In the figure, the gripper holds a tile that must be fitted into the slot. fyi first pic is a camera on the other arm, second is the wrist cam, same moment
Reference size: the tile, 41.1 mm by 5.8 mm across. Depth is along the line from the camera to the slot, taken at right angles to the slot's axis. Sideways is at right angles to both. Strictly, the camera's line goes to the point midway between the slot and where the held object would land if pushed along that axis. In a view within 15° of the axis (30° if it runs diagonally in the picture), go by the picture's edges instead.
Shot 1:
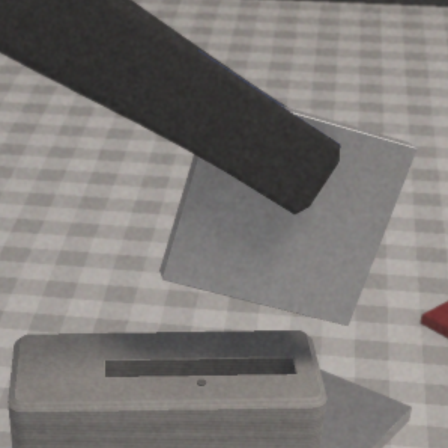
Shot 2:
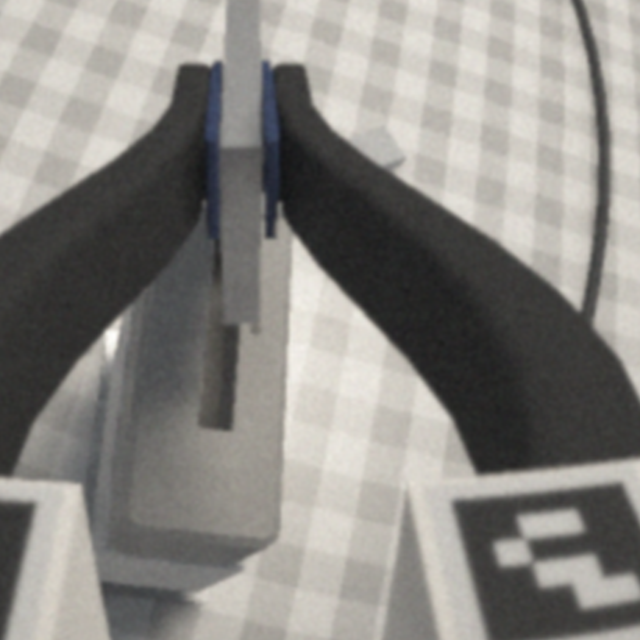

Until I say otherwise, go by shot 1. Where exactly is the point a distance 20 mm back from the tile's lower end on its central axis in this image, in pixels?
(286, 205)
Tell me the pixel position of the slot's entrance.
(199, 366)
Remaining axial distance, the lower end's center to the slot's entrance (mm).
16.3 mm
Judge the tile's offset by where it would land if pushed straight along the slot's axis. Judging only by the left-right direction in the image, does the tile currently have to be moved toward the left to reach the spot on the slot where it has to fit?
Yes
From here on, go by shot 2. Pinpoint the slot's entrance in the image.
(223, 325)
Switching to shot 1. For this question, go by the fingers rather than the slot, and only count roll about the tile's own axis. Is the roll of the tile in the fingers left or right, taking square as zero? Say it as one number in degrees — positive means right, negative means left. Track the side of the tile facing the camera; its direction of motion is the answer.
-1
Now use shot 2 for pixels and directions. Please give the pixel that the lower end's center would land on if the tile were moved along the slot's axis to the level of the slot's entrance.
(224, 274)
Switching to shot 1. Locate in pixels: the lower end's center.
(254, 299)
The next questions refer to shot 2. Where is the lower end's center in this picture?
(242, 235)
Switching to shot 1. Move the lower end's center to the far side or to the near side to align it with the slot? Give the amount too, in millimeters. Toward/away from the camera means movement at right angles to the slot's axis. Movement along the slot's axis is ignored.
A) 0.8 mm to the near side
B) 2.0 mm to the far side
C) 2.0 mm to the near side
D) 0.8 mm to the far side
C
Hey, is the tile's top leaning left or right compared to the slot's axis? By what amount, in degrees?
14° right
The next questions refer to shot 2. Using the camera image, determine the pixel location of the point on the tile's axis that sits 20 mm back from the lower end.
(242, 150)
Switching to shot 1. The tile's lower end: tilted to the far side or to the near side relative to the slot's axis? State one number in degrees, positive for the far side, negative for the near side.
-16
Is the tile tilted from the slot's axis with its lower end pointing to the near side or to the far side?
near side
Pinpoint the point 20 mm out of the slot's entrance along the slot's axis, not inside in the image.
(203, 286)
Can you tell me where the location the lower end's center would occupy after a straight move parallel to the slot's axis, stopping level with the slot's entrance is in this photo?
(248, 364)
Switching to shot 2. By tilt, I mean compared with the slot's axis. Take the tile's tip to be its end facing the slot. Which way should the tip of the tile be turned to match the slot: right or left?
Left
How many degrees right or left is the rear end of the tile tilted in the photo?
18° left.
